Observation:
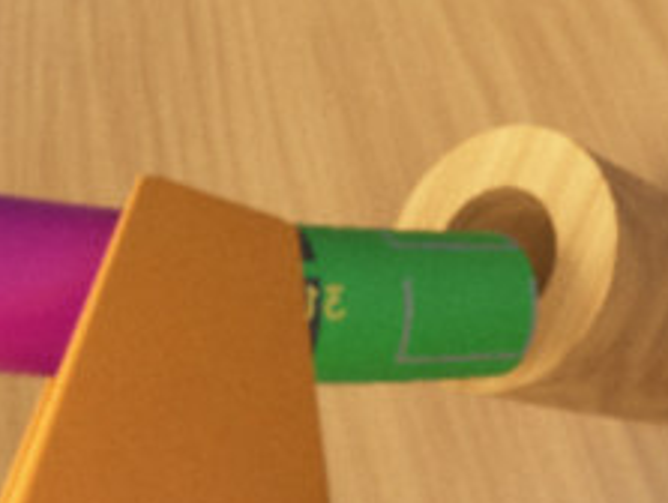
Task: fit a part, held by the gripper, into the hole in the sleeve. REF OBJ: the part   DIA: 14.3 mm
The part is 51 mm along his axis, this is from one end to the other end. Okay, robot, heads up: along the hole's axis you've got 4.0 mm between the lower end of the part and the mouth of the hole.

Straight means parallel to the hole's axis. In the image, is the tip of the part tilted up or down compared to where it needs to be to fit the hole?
up
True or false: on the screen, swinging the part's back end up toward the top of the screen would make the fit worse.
False
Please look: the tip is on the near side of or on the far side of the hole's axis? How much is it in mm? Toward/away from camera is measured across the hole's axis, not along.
5.4 mm to the near side
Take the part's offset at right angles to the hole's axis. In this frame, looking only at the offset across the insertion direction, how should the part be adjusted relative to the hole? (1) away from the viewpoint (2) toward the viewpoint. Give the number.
1
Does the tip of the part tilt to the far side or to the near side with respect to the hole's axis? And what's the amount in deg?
15 degrees to the near side
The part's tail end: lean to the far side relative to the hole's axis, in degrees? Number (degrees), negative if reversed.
15
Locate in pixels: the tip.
(494, 304)
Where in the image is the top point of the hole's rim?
(519, 187)
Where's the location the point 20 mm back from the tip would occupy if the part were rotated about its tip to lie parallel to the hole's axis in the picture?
(352, 256)
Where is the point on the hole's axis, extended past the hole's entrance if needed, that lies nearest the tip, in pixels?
(469, 247)
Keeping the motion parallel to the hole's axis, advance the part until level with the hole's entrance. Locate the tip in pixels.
(518, 311)
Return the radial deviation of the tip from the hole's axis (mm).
7.0
